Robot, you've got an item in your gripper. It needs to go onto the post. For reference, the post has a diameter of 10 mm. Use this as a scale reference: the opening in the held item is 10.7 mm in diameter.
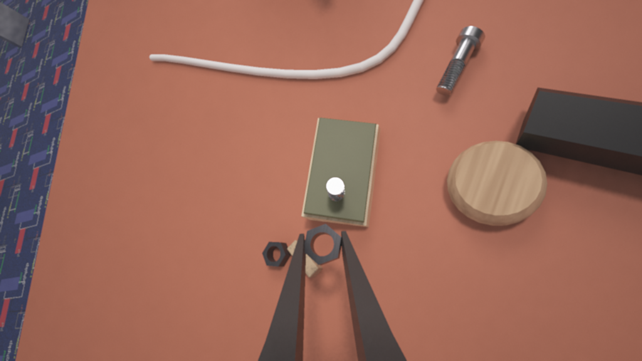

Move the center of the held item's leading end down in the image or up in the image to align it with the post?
Up

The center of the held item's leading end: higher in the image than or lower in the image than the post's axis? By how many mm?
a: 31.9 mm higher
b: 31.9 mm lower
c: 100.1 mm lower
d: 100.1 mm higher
b

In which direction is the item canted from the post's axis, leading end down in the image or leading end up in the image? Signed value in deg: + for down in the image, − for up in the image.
+4.6
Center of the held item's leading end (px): (324, 245)
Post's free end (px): (335, 186)
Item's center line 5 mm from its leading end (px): (323, 244)
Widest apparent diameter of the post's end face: 18 px
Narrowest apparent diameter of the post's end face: 17 px
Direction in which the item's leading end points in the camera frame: [0.16, 0.30, 0.94]
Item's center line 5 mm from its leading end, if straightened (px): (324, 245)
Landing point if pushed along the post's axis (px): (326, 245)
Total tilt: 6.4°
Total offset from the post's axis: 32.3 mm
